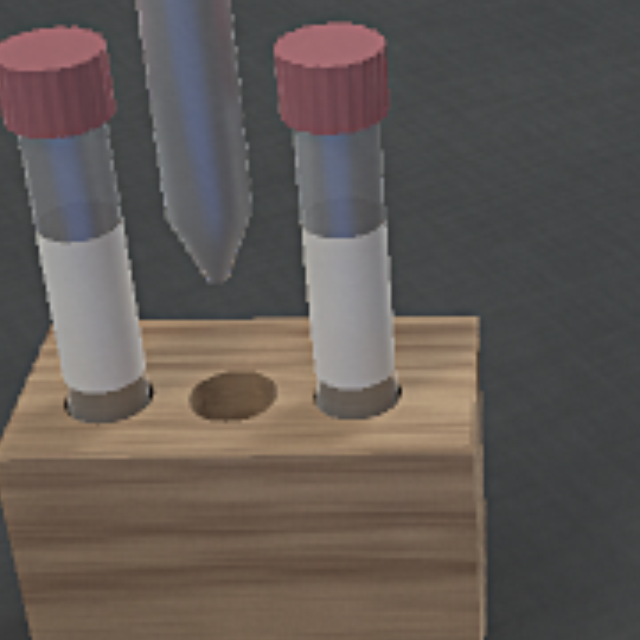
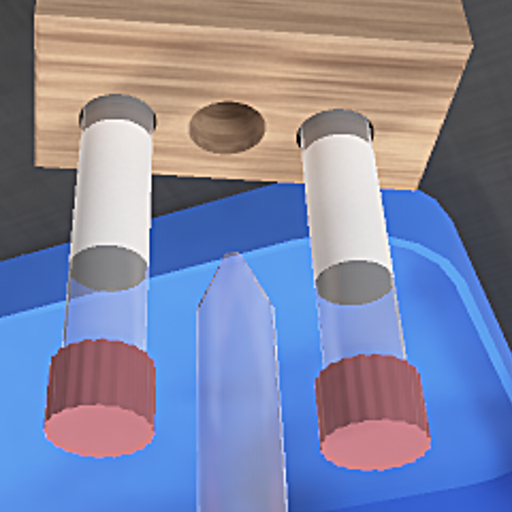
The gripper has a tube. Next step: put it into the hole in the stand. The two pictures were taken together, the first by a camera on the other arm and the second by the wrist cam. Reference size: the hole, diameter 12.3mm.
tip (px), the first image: (217, 278)
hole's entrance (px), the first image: (233, 395)
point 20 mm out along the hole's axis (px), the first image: (217, 273)
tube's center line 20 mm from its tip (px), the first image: (200, 138)
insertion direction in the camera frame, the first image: [0.01, 0.86, 0.51]
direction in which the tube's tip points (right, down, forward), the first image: [0.02, 0.88, 0.47]
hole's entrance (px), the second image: (227, 128)
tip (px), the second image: (233, 257)
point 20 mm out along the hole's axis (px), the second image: (230, 229)
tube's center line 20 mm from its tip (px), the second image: (237, 375)
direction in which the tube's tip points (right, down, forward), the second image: [0.01, -0.70, 0.72]
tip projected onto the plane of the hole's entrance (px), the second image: (228, 147)
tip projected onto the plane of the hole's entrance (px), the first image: (235, 414)
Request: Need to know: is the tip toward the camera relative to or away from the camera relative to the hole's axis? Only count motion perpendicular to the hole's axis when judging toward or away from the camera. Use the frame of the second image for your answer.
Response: away
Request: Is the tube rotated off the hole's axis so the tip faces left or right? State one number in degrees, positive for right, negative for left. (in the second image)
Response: 0.0
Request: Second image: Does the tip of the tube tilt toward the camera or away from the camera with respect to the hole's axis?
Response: away
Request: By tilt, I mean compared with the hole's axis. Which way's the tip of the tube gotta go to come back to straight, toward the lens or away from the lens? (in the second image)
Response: Toward
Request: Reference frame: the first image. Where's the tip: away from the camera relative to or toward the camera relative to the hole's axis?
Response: toward
